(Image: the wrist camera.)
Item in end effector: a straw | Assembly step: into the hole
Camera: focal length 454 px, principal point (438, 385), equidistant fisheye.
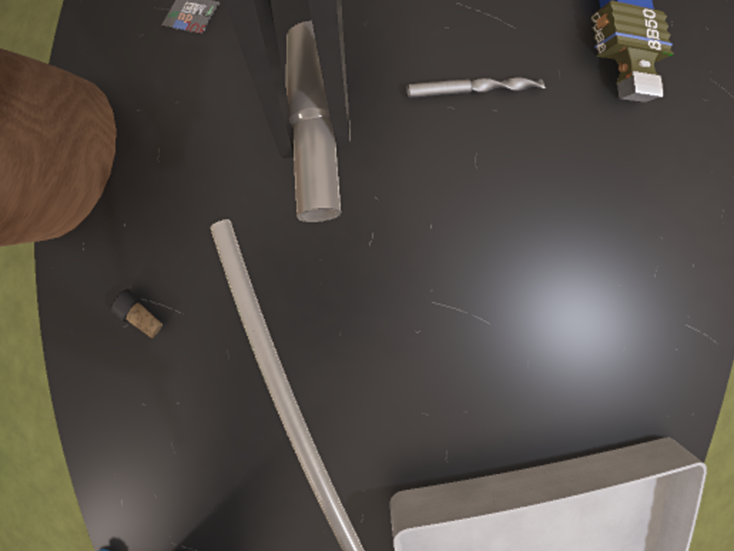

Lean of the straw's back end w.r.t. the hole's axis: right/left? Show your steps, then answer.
Leading end at (220, 224)
50 mm back along its center line: (280, 390)
If it were straight, that would be at (237, 403)
The difference has a component of 43.9 px right
At about 3.56 px/mm, that's 43.9 / 3.56 = 12.3 mm
Its back end leans asin(12.3 / 50) = 14° that way, so its leading end points left
Answer: right
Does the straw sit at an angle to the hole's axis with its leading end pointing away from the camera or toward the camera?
toward
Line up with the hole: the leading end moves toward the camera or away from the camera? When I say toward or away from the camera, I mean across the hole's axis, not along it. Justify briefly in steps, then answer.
Leading end at (220, 224), hole at (319, 215)
Gap along the axis ≈ 3.0 mm
Pushed straight in, it lands at (220, 214)
Its miss has a component of 10.9 px toward the camera
Scale that way ≈ 1.09 px/mm
Offset = 10.9 / 1.09 = 10.0 mm
Answer: away
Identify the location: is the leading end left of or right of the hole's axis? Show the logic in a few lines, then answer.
Leading end at (220, 224), hole at (319, 215)
Gap along the axis ≈ 3.0 mm
Pushed straight in, it lands at (220, 214)
Its miss has a component of 99.2 px left
Scale that way ≈ 3.38 px/mm
Offset = 99.2 / 3.38 = 29.3 mm
Answer: left
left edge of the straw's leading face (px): (210, 228)
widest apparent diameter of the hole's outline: 35 px
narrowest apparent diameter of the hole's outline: 11 px
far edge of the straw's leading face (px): (221, 226)
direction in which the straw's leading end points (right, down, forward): [-0.33, -0.92, -0.20]
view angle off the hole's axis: 72°
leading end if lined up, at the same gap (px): (319, 224)
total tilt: 14°
